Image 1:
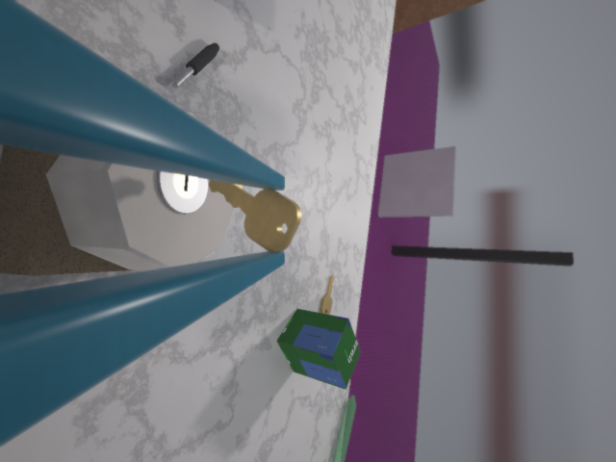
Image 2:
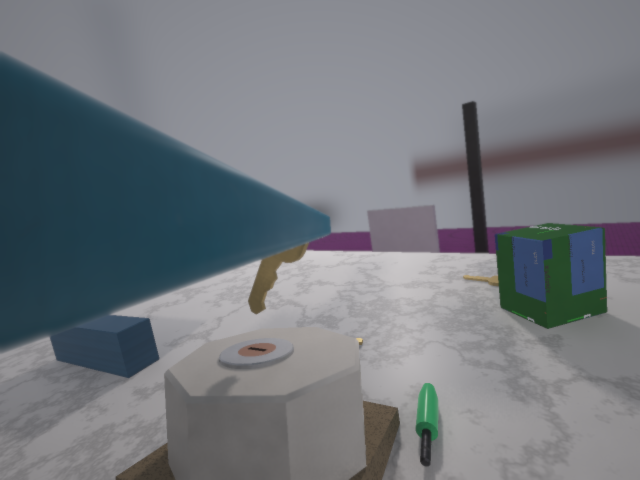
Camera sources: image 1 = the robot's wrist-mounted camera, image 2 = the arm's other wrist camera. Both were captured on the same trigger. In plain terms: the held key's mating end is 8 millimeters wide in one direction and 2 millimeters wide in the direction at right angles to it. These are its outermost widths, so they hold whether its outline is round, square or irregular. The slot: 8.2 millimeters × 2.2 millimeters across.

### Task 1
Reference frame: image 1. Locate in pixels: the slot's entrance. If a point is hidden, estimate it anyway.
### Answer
[186, 182]
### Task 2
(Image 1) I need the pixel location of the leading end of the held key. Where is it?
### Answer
[211, 182]
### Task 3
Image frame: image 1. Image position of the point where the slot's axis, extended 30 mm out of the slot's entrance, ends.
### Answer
[245, 179]
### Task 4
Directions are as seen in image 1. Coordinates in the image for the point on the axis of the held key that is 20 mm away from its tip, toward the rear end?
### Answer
[246, 204]
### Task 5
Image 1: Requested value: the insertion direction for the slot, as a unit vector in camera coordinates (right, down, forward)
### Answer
[-0.93, -0.01, 0.38]
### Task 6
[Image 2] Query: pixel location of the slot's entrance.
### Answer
[257, 349]
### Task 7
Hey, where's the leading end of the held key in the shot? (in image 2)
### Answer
[255, 312]
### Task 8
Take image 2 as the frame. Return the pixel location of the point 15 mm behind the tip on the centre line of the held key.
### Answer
[267, 276]
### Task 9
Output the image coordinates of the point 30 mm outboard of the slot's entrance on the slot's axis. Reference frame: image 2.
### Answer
[252, 268]
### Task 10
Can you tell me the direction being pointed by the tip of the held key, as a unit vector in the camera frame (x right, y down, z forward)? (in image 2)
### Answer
[-0.34, 0.92, 0.21]
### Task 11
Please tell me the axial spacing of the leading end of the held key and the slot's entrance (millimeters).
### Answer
13.9
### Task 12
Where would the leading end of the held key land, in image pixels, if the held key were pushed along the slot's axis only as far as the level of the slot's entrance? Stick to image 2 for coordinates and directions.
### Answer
[257, 350]
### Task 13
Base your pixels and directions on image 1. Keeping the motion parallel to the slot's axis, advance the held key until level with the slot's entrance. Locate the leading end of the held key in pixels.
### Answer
[184, 183]
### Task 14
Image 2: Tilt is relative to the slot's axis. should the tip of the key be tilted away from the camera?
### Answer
no
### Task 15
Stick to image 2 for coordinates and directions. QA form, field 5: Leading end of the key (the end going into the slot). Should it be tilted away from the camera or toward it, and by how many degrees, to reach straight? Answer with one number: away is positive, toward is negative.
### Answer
-20°
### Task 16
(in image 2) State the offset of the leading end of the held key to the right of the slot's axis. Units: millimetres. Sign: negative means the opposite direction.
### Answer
0.0
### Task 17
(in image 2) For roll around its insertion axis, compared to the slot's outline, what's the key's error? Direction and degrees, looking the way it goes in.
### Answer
Counterclockwise 6°
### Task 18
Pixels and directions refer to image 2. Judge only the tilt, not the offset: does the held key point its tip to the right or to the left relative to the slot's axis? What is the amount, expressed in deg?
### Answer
20° left
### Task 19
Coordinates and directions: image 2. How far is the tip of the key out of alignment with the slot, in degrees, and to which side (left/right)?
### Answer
20 degrees, left
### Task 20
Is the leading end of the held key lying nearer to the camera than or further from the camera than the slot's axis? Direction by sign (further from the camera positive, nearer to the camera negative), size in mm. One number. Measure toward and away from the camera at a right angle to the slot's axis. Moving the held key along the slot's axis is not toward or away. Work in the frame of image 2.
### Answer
-1.0
